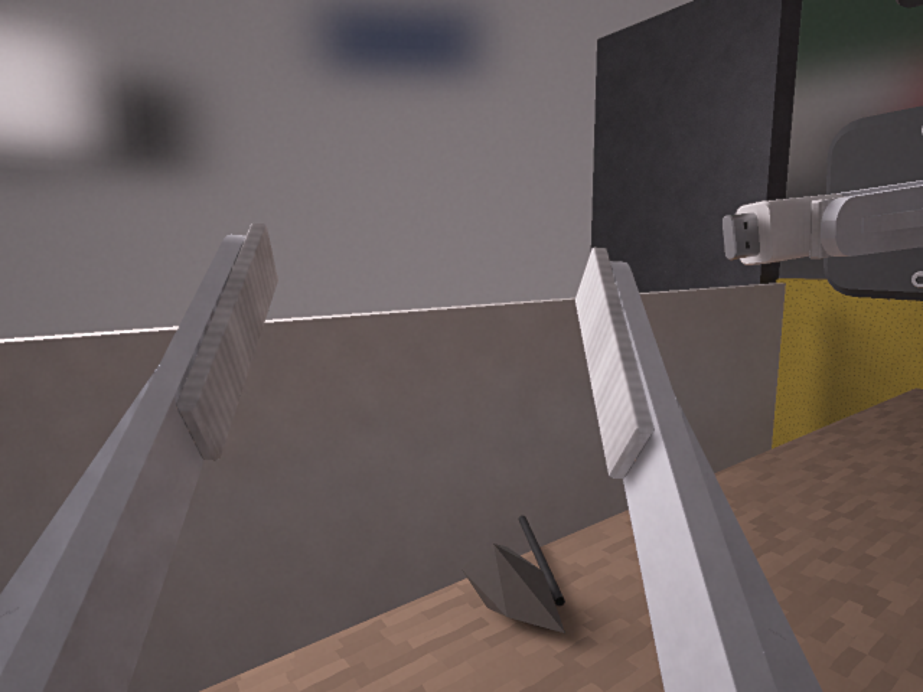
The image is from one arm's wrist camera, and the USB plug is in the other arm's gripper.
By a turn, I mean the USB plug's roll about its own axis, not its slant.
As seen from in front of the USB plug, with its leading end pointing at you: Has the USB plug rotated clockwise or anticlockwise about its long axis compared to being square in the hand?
anticlockwise
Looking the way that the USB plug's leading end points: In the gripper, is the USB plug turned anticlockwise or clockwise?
clockwise
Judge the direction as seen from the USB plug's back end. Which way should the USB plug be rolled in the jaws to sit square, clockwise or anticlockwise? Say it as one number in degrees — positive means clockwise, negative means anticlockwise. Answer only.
-6
